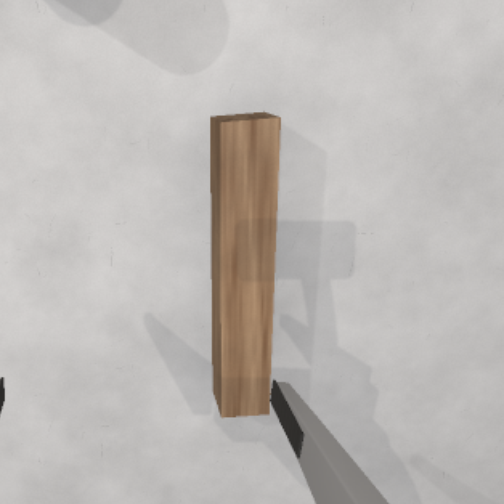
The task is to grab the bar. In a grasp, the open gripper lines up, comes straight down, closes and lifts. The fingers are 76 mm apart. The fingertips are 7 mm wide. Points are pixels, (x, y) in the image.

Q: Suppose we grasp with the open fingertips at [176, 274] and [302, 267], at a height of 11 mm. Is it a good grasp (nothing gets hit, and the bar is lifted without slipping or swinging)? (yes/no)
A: yes
